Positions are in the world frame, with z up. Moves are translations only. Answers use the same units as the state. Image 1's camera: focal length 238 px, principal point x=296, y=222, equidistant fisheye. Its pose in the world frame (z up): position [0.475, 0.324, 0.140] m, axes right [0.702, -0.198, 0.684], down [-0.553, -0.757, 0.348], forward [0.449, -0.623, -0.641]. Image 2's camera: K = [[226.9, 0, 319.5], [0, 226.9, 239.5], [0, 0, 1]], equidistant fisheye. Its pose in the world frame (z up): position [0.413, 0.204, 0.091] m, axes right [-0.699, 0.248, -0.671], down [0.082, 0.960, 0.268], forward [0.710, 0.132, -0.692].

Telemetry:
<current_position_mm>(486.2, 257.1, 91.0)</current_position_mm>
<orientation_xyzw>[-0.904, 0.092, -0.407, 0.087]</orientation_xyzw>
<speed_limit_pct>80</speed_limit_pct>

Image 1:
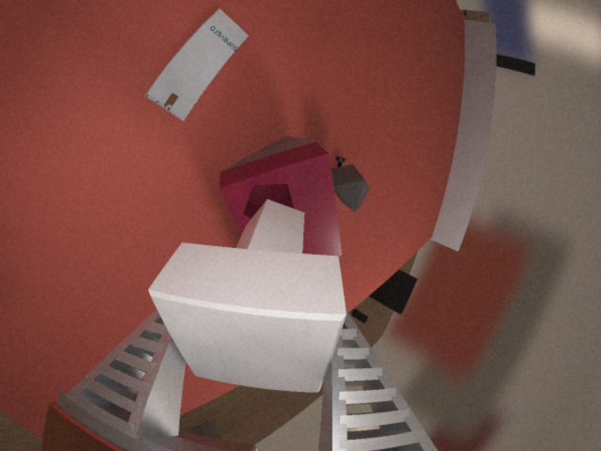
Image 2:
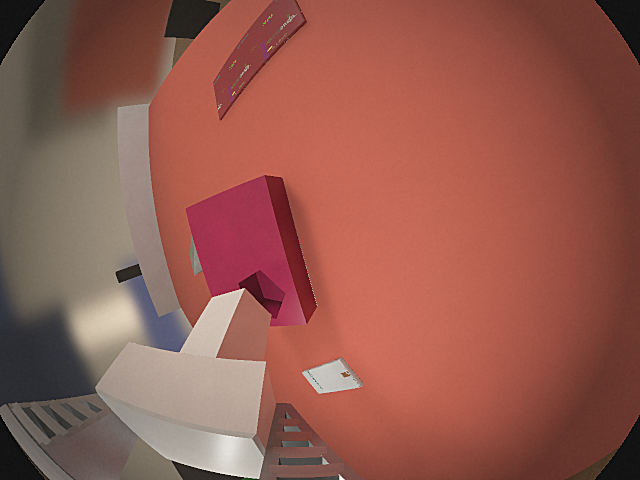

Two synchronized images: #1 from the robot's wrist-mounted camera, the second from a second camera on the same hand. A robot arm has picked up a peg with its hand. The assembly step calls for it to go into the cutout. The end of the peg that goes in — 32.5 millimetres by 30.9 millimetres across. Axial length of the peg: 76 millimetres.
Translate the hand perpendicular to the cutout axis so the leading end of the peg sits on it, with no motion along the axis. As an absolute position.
(486.2, 257.0, 91.0)
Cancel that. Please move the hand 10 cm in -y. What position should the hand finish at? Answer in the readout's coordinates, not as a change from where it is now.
(486.2, 157.1, 91.0)
